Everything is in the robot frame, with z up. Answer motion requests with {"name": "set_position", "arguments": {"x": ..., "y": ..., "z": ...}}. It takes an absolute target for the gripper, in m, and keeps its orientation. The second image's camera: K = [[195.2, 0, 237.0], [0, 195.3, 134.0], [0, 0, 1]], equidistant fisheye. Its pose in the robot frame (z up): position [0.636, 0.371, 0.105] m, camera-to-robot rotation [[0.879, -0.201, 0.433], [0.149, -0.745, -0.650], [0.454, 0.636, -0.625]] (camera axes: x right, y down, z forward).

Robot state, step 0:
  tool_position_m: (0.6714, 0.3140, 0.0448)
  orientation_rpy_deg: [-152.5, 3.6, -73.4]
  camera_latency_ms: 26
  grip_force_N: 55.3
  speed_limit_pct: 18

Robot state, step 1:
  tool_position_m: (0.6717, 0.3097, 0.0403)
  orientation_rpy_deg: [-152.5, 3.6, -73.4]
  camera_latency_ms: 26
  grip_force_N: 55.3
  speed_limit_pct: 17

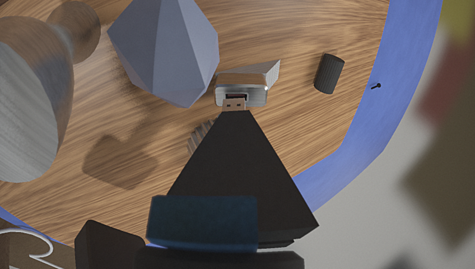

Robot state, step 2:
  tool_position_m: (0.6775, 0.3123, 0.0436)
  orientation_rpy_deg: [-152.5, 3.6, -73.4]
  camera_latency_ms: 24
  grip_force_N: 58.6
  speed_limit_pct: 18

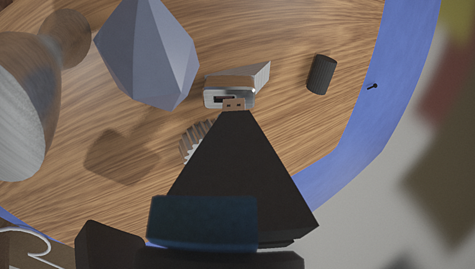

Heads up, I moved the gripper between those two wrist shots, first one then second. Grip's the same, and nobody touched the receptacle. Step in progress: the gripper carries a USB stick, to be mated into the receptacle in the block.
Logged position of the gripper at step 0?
(0.6714, 0.3140, 0.0448)

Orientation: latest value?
[-152.5, 3.6, -73.4]
